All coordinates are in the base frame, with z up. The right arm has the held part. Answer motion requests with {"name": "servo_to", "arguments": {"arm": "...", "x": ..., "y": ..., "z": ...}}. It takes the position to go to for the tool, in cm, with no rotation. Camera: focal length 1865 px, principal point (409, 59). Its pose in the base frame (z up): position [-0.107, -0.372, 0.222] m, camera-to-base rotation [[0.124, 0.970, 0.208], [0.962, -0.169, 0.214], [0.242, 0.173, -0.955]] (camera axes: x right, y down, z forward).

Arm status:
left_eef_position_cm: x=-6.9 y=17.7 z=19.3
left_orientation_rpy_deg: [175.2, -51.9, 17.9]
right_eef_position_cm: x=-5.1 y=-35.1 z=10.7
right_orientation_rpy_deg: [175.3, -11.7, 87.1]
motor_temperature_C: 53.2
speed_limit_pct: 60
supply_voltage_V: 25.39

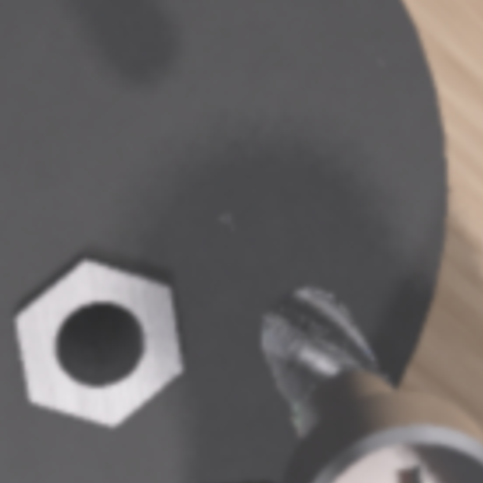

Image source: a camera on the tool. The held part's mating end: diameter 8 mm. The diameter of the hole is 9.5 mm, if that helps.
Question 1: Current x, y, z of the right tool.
x=-5.1 y=-35.1 z=10.7
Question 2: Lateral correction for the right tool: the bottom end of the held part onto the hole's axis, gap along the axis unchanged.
{"name": "servo_to", "arguments": {"arm": "right", "x": -4.2, "y": -36.8, "z": 10.7}}
